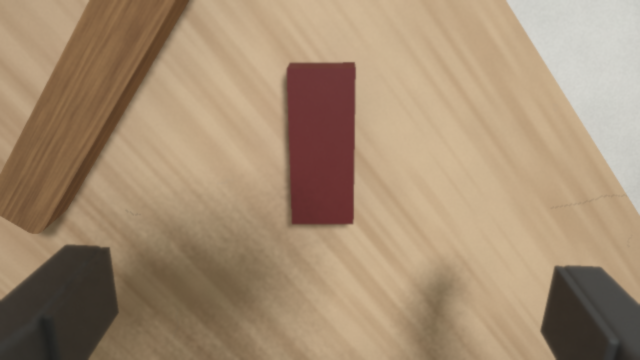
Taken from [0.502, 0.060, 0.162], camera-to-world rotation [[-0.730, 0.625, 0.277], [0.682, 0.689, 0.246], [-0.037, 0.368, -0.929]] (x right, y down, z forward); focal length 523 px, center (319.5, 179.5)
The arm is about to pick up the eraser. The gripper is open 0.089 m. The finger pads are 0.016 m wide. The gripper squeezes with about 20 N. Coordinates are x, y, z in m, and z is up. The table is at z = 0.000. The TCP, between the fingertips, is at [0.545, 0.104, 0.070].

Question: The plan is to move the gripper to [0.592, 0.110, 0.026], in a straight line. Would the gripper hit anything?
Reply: No.

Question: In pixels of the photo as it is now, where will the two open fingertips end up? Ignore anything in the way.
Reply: [93, 301] and [376, 314]

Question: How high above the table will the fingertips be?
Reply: 0.026 m

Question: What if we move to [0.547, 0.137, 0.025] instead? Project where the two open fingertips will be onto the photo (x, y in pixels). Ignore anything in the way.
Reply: [253, 273] and [547, 286]

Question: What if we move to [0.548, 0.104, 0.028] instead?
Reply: [166, 206] and [479, 218]
